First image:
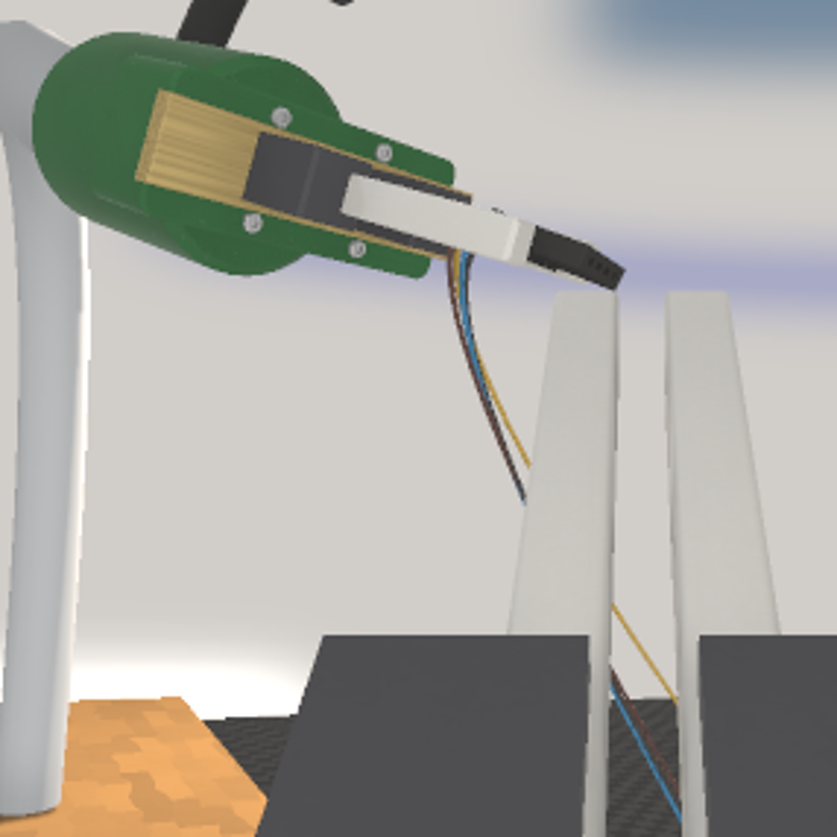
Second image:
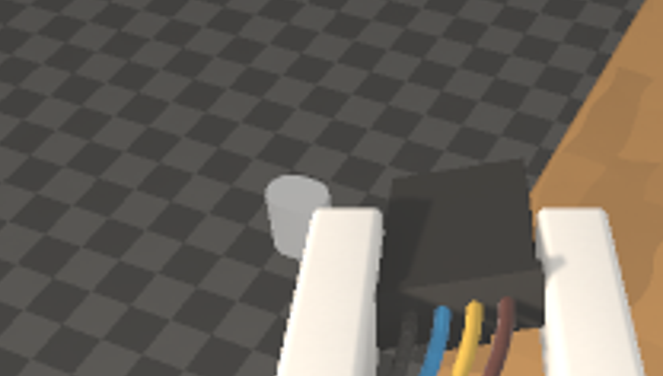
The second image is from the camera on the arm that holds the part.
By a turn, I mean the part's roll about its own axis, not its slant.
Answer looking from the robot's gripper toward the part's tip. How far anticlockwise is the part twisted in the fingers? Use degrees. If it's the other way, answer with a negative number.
10
